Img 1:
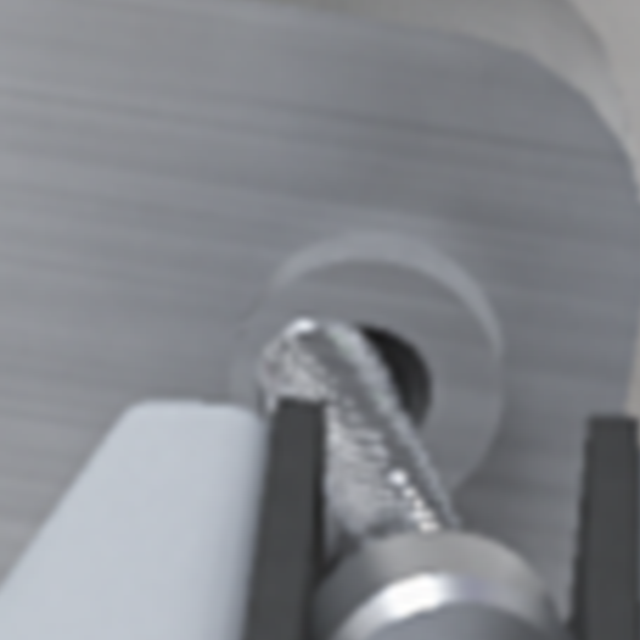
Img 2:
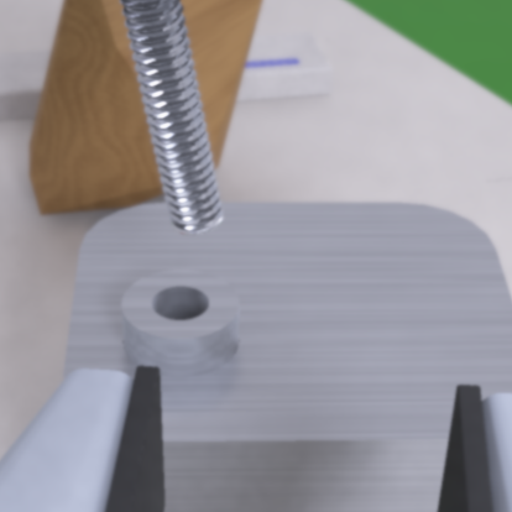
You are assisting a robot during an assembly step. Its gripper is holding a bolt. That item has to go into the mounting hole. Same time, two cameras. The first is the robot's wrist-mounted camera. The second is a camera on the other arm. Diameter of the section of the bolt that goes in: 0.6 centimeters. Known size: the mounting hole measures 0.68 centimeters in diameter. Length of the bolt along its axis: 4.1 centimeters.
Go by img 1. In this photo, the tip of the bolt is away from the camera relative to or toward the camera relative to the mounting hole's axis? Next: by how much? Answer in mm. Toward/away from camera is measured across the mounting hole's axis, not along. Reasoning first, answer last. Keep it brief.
Img 1: leading end at (318, 379), mounting hole at (366, 390)
Img 2: leading end at (197, 221), mounting hole at (180, 303)
Let g be the gap along the axis, d the offset away from img 1's camera, and s the offset to the right in img 1
s ≈ -2.4 mm
In img 1 it looks -0.1 mm out along the axis: 0.27 g + 0.96 d + 0.03 s = -0.1
In img 2 it looks 8.9 mm out along the axis: 0.81 g + 0.59 d + 0.04 s = 8.9
Solving: g = 14.0 mm, d = -4.0 mm
So: Toward, 4.0 mm

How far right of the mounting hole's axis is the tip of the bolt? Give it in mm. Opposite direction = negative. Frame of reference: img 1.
-2.4

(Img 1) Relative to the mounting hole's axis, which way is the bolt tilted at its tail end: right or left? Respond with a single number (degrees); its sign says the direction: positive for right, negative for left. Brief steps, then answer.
Leading end at (318, 379)
30 mm back along its center line: (406, 600)
If it were straight, that would be at (265, 599)
The difference has a component of 138.3 px right
At about 27.97 px/mm, that's 138.3 / 27.97 = 4.9 mm
Its tail end leans asin(4.9 / 30) = 9° that way, so its leading end points left
So: 9

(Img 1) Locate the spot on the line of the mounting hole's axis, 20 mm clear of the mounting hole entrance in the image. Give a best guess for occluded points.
(344, 510)

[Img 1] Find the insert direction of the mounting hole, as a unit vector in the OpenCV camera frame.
[0.04, -0.27, 0.96]

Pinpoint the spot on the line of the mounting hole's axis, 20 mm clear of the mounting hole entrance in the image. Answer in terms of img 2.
(177, 154)

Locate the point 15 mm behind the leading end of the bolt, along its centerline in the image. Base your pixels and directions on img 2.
(171, 99)

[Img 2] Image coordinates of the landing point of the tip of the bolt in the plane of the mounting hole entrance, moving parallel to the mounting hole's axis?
(198, 324)

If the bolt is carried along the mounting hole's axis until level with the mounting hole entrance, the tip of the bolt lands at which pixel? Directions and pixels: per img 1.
(335, 305)
